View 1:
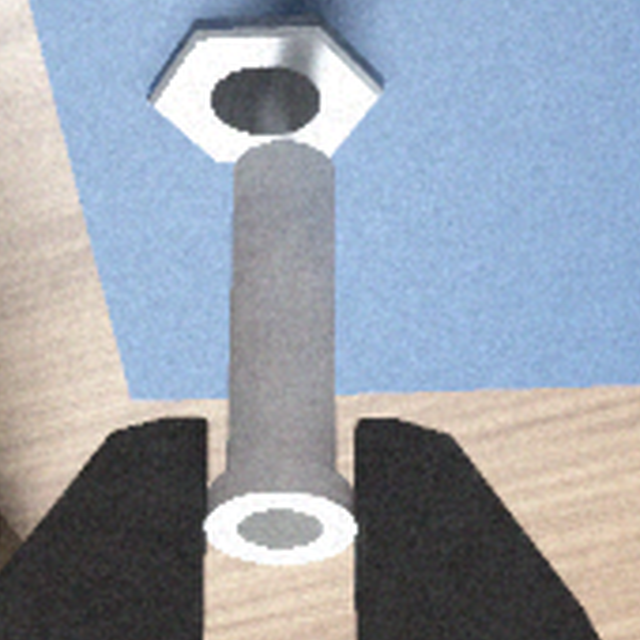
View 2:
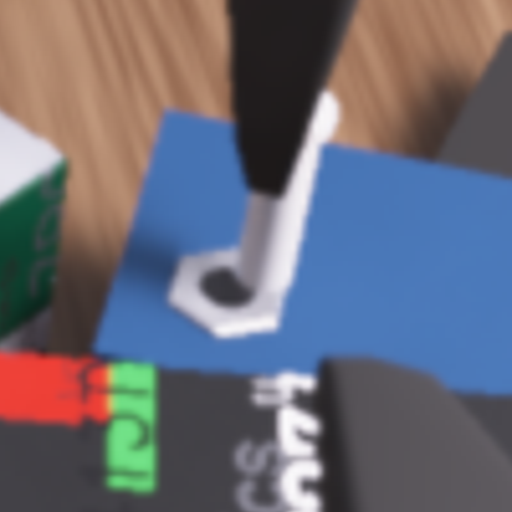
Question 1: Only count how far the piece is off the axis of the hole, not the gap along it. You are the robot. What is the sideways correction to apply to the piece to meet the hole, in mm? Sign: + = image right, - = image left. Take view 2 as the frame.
-3.4 mm

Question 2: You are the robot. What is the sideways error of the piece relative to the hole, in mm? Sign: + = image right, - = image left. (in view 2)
+3.4 mm

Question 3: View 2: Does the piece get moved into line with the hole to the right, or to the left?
left
